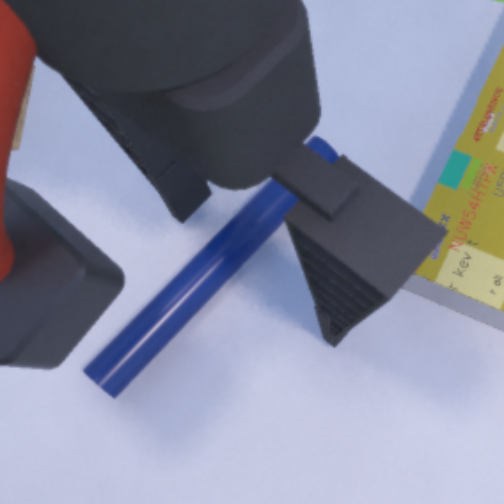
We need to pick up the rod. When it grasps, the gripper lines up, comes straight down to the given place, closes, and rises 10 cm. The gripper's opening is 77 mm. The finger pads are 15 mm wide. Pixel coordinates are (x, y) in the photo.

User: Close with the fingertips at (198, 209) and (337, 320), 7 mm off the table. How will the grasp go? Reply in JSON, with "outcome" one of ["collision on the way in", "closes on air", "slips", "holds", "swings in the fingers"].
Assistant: {"outcome": "holds"}
